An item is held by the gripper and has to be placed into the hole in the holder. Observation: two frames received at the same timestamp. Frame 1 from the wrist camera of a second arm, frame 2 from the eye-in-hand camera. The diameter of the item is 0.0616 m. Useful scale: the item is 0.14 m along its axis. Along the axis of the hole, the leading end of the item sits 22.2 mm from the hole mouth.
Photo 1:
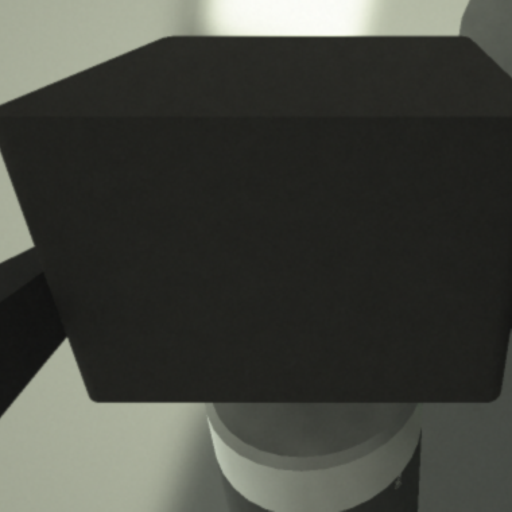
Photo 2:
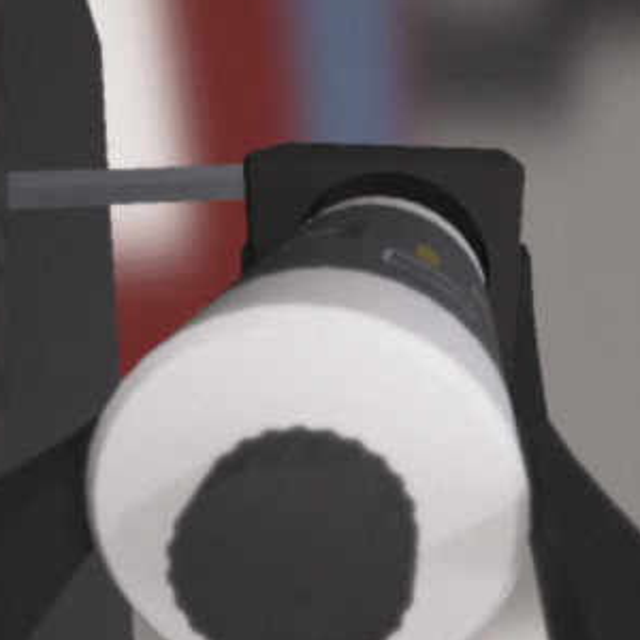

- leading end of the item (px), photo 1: [316, 363]
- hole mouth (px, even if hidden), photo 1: [309, 292]
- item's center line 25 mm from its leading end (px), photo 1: [321, 423]
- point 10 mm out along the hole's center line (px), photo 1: [312, 321]
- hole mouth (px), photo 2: [388, 278]
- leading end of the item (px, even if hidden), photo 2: [380, 306]
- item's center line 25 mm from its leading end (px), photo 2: [373, 329]
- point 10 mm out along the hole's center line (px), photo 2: [386, 284]
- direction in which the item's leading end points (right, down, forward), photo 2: [0.00, -0.38, 0.92]
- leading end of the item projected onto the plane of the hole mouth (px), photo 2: [385, 289]
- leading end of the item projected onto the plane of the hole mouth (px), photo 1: [311, 301]

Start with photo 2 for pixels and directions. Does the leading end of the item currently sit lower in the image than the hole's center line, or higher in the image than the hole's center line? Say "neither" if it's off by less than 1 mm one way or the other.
lower

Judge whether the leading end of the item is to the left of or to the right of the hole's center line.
left

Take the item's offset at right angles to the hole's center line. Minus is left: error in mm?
-0.9 mm
